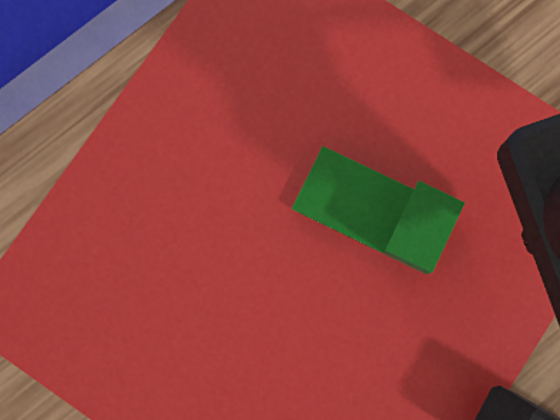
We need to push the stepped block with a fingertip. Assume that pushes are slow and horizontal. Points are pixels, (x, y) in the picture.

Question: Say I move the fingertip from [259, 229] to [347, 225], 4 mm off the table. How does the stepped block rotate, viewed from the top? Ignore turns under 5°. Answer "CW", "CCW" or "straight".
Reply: CW
